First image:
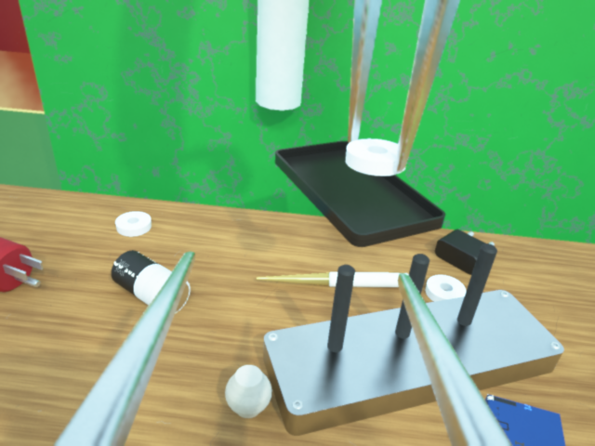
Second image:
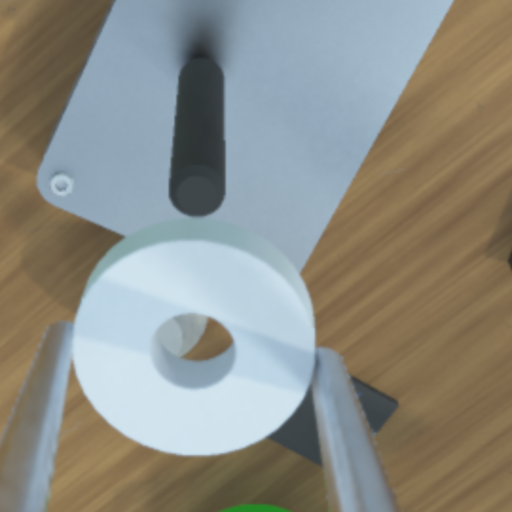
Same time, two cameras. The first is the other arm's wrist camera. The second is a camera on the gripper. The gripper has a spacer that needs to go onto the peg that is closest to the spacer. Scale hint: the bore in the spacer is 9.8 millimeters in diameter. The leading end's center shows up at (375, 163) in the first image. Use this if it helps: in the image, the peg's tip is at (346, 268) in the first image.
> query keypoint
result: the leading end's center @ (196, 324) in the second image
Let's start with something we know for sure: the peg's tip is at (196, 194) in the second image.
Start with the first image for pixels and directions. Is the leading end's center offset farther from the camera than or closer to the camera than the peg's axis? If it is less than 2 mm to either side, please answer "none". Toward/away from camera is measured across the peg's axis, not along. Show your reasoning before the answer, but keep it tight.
The first image: leading end at (375, 163), peg at (346, 268)
The second image: leading end at (196, 324), peg at (196, 194)
Let g be the gap along the axis, d the offset away from the first image's camera, and s the offset to the right in the first image
s ≈ 5.5 mm
In the first image it looks 49.6 mm out along the axis: 0.8 g + 0.61 d - 0.01 s = 49.6
In the second image it looks 15.3 mm out along the axis: 0.39 g - 0.72 d - 0.57 s = 15.3
Solving: g = 57.7 mm, d = 5.7 mm
=> Farther
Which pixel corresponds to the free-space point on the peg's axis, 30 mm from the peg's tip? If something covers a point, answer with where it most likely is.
(354, 219)
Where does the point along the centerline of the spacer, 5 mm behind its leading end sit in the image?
(376, 153)
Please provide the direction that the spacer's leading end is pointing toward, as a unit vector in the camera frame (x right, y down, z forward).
[-0.05, 0.86, 0.50]
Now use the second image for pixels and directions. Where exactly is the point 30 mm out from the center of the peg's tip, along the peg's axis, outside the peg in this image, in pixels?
(193, 279)
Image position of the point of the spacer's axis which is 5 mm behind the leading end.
(193, 344)
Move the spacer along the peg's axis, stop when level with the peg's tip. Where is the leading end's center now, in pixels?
(202, 147)
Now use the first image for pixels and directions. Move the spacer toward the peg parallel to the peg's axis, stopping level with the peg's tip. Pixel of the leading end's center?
(358, 263)
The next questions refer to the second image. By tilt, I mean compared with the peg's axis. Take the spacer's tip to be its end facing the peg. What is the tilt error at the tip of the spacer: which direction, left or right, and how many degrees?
Right, 2°
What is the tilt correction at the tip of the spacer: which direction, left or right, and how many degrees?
Left, 2°
